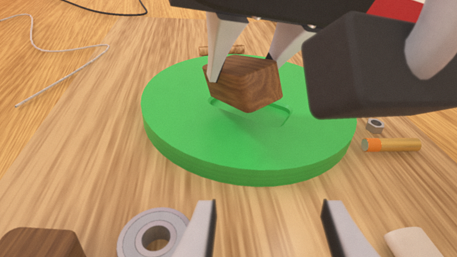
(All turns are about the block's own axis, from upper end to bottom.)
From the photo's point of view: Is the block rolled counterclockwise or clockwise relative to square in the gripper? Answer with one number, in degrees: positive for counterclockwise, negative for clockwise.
4
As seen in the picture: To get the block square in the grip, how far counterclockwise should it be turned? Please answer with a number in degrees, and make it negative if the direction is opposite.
-4
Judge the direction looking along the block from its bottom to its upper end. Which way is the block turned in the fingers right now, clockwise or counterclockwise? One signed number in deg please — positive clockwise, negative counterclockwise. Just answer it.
4
